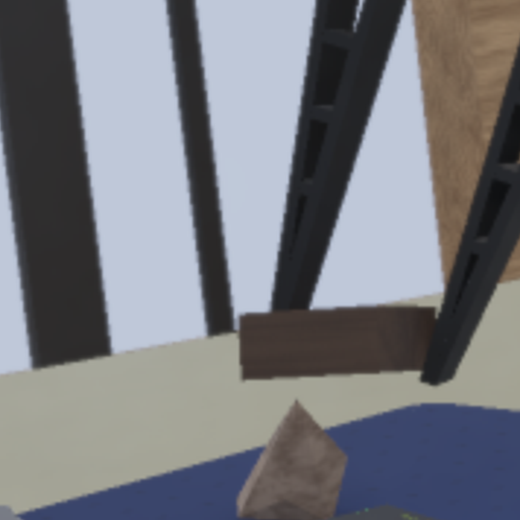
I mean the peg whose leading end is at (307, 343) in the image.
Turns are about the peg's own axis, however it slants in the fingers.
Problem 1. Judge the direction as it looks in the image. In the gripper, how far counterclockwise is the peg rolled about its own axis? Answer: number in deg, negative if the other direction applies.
22.6
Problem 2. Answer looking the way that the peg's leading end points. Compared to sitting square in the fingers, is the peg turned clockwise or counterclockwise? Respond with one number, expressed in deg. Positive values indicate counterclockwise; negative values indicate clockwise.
-22.6
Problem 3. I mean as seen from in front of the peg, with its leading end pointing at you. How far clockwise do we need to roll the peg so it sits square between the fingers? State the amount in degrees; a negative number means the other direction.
22.6
